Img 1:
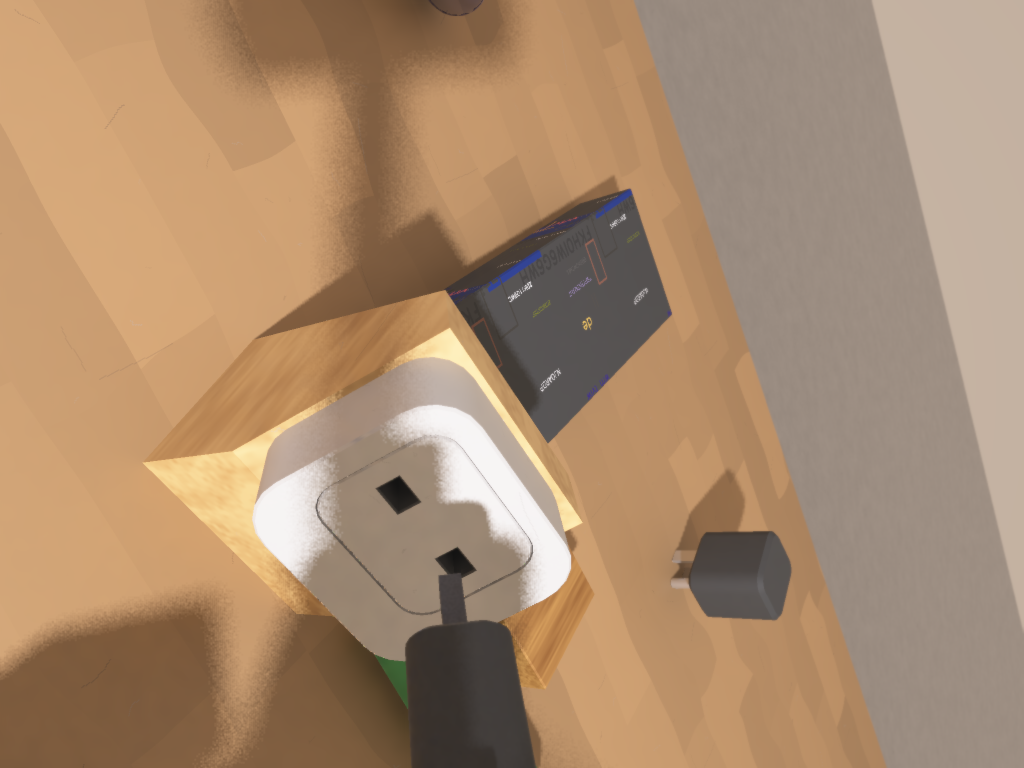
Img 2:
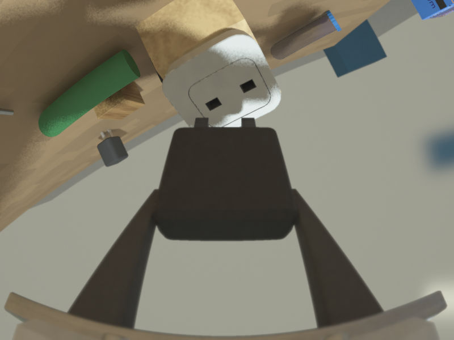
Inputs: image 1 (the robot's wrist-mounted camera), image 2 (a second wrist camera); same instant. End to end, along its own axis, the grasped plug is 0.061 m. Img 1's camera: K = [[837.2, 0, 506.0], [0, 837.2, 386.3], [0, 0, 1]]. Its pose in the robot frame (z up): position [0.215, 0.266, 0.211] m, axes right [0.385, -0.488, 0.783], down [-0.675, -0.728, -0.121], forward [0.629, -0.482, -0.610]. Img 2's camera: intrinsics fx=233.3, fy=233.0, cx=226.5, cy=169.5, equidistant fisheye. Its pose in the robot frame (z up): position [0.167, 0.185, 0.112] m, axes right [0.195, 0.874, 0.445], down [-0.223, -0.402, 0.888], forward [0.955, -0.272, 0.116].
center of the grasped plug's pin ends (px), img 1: (452,625)
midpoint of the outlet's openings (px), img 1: (428,531)
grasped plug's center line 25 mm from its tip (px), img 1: (466,748)
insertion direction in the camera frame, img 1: [-0.11, -0.50, 0.86]
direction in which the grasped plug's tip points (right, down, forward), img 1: [-0.14, -0.56, 0.82]
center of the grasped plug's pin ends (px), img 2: (225,120)
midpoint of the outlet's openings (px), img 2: (230,95)
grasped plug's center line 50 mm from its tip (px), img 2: (225,203)
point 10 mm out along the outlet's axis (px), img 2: (232,102)
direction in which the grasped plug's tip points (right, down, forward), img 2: [-0.01, -0.70, 0.71]
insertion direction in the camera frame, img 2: [-0.08, -0.68, 0.73]
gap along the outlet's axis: 21.9 mm
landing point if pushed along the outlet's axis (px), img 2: (222,101)
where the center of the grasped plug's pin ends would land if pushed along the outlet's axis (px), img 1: (446,547)

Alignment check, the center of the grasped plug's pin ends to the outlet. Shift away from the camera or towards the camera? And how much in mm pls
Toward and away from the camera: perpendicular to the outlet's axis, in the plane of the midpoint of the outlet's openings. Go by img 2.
towards, 2.7 mm

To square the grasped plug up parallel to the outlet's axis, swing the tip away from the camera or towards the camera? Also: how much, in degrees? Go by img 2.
away, 1.1 deg

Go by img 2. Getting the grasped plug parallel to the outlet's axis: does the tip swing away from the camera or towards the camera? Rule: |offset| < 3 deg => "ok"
ok

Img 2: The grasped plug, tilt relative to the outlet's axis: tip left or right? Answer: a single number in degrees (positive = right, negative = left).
4.6

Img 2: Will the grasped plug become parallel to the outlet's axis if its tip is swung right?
no

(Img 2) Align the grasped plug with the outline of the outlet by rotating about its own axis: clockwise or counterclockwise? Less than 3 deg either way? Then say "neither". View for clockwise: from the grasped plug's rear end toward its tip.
counterclockwise

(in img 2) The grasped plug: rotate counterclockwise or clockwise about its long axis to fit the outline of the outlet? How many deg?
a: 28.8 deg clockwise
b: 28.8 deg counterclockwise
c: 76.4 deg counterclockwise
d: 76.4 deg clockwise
b
